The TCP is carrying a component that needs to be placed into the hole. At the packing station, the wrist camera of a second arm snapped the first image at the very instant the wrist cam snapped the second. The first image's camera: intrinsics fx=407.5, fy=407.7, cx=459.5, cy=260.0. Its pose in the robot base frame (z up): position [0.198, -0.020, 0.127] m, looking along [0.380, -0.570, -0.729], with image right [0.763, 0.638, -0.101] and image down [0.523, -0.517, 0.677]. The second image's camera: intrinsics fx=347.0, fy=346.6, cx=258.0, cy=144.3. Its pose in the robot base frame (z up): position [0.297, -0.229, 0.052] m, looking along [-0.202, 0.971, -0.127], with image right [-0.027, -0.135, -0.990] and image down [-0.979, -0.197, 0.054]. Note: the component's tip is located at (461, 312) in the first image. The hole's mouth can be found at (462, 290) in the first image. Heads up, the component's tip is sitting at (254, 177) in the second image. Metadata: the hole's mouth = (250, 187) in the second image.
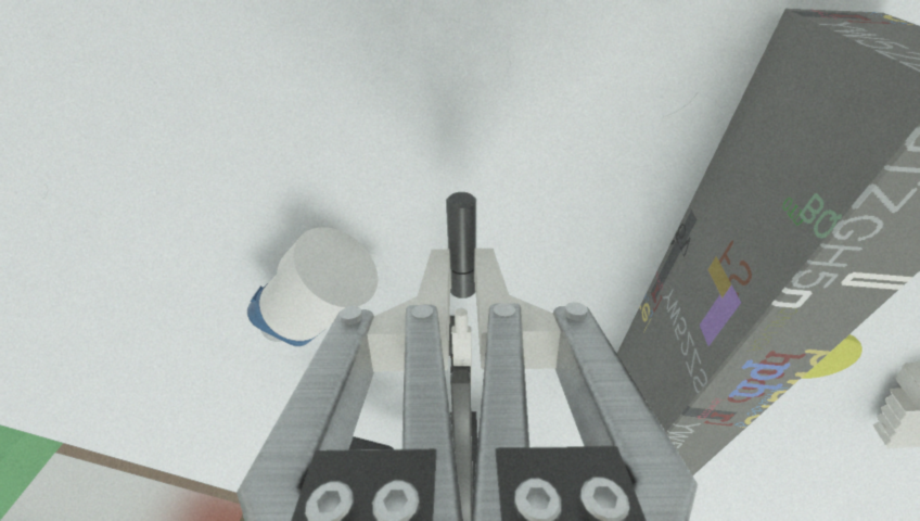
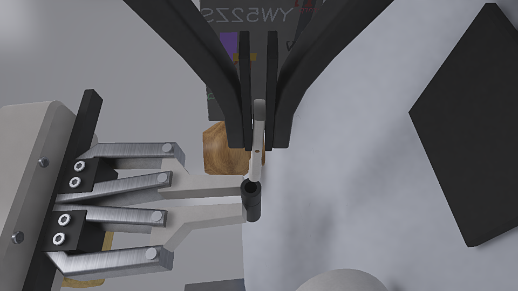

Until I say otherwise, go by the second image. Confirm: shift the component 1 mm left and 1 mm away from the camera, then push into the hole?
Not yet. Swing the component's tail end 3° left, pivoting on its leading end. Then make that move, and guide it straight in.
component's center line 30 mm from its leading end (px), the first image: (462, 364)
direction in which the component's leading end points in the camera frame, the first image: [-0.02, -0.76, -0.65]
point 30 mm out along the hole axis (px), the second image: (248, 151)
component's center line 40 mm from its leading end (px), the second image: (259, 115)
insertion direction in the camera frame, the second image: [0.00, 0.49, 0.87]
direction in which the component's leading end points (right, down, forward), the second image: [-0.04, 0.50, 0.87]
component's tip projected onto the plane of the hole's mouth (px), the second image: (254, 188)
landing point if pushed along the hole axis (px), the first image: (460, 287)
